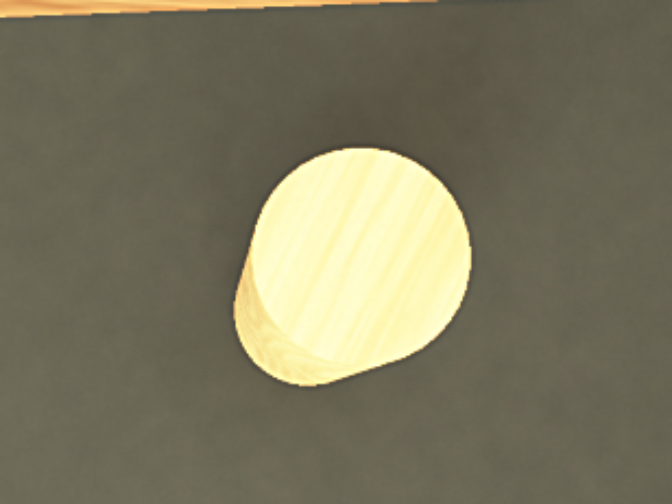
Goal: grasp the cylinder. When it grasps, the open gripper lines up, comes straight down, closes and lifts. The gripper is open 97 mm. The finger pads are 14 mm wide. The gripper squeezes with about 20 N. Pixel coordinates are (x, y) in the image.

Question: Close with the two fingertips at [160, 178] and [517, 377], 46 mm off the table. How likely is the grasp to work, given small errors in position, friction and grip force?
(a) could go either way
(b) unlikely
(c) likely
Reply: c
